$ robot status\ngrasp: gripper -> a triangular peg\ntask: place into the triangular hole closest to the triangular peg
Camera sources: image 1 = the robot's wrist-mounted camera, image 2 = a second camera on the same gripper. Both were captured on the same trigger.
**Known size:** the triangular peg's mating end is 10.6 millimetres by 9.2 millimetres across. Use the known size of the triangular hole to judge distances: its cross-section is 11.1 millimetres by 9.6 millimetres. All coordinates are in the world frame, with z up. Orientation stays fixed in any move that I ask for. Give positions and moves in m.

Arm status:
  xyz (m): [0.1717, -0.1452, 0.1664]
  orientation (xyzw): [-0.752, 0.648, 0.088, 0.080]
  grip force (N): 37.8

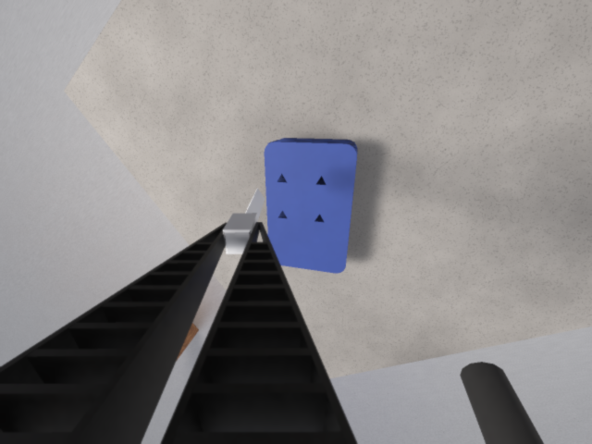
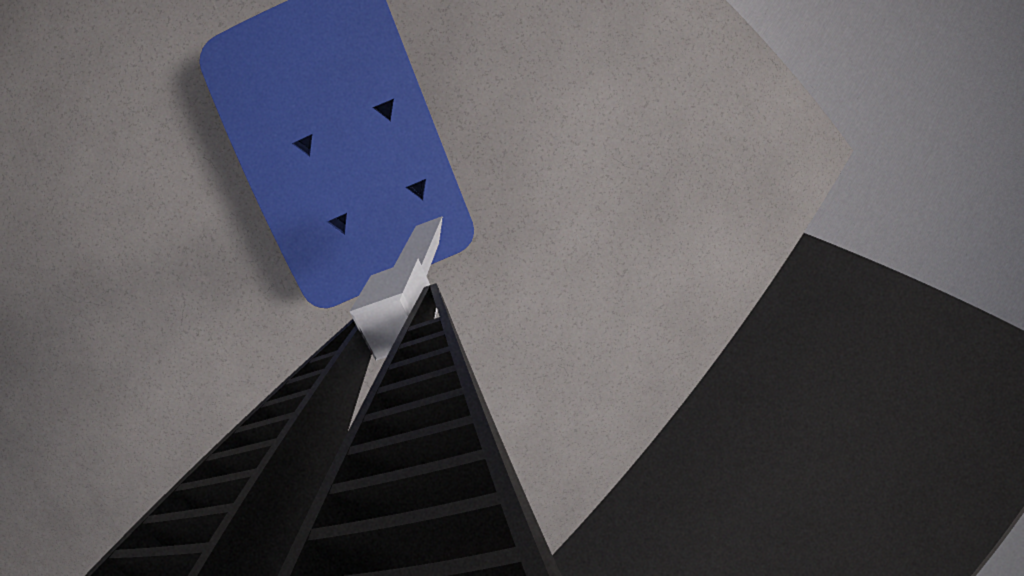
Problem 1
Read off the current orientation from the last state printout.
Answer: [-0.752, 0.648, 0.088, 0.080]

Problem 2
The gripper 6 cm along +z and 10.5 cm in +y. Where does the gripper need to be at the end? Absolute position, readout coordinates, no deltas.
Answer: [0.1717, -0.0402, 0.2264]
